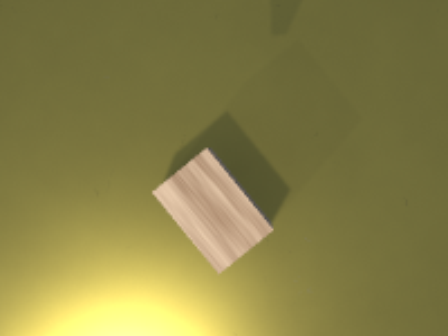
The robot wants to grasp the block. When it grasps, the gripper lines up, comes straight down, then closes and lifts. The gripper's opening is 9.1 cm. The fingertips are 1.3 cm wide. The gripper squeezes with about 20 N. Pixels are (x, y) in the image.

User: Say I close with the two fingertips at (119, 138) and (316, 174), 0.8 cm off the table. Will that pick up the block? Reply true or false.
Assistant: false
